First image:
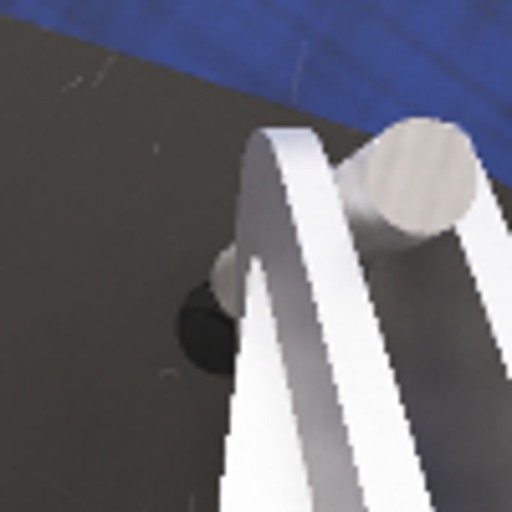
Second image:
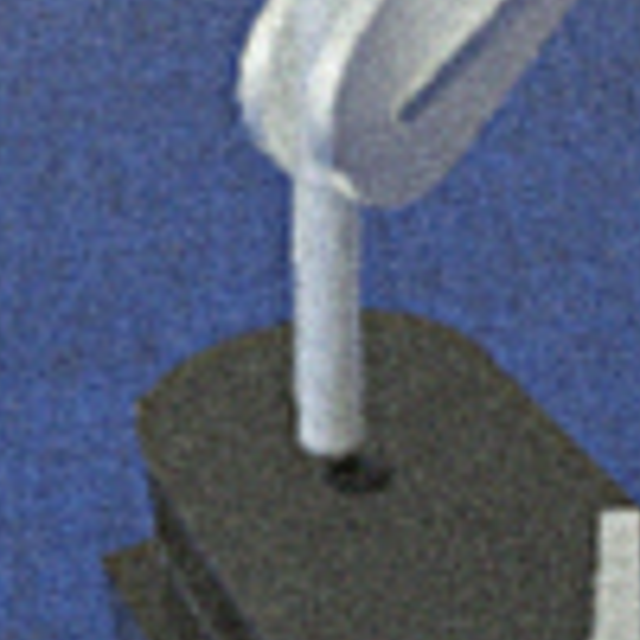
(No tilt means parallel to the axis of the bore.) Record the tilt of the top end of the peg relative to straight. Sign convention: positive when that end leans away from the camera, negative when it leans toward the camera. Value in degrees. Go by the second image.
2.9°
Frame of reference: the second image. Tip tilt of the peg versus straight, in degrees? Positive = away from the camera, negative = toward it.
-2.9°
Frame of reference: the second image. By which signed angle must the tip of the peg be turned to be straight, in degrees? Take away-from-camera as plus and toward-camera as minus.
+2.9°
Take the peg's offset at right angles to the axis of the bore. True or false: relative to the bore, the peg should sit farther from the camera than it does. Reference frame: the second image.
True
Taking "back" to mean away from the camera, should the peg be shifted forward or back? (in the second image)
back
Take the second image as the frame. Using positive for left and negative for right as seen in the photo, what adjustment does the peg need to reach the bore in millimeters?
-3.1 mm
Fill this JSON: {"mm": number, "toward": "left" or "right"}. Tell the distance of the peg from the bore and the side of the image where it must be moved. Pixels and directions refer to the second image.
{"mm": 3.1, "toward": "right"}
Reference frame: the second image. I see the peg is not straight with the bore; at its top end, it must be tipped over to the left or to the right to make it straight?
It must be tipped to the left.
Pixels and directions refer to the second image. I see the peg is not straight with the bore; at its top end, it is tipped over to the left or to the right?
It is tipped to the right.
